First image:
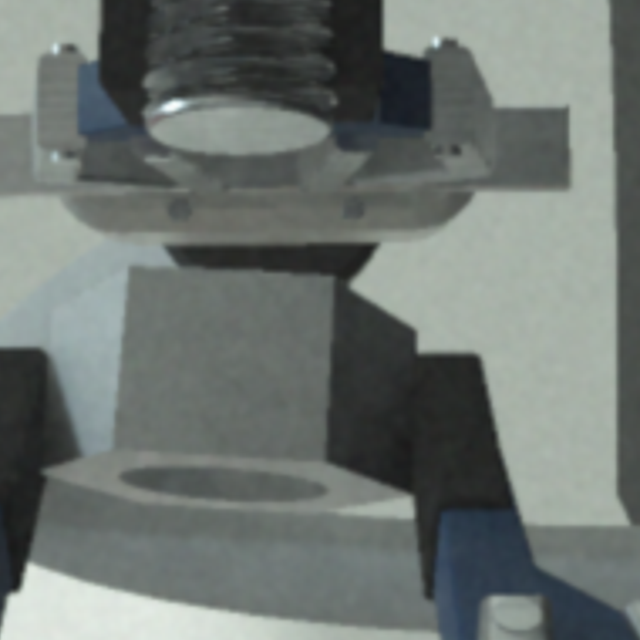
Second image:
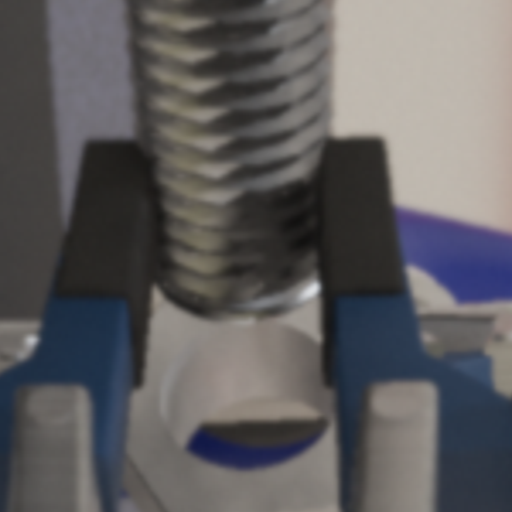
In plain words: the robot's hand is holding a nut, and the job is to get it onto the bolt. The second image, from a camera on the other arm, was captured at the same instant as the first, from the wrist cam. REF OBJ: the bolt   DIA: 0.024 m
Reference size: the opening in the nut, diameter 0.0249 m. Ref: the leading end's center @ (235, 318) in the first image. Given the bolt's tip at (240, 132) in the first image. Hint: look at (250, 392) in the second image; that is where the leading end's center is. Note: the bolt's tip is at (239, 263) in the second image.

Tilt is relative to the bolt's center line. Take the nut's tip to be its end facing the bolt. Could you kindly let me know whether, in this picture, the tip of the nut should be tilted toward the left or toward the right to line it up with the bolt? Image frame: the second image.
The tip should be tilted toward the right.
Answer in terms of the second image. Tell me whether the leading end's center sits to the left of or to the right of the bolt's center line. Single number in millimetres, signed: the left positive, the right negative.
-0.7
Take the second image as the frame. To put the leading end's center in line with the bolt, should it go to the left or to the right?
Left
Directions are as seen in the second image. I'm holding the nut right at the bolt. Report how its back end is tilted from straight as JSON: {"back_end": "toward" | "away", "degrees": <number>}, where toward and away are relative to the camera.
{"back_end": "away", "degrees": 8.3}
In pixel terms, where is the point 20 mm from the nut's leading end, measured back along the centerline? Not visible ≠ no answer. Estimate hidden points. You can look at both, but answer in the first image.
(223, 482)
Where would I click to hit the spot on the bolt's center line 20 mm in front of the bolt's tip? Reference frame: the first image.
(240, 294)
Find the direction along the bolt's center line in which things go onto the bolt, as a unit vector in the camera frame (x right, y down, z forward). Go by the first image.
[-0.01, -0.99, 0.17]
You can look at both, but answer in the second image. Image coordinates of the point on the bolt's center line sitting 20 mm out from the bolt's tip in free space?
(244, 369)
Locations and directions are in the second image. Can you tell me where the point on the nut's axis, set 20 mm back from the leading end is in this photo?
(262, 465)
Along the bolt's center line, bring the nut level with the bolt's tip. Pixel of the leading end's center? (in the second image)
(245, 273)
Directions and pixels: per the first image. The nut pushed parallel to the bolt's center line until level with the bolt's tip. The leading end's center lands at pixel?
(234, 136)
